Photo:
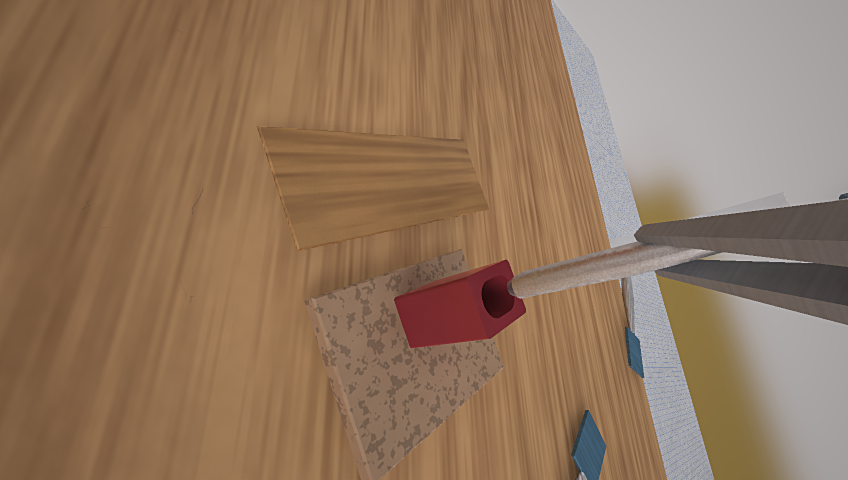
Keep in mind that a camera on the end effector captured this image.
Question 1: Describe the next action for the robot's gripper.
It's lined up and straight, so guide it straight in.
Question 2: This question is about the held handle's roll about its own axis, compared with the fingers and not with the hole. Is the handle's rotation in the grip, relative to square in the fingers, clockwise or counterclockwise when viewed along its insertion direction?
Clockwise
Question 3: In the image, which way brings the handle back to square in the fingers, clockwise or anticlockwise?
anticlockwise
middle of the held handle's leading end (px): (513, 286)
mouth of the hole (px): (498, 295)
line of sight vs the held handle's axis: 59 degrees
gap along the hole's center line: 7.5 mm
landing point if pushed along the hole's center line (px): (497, 290)
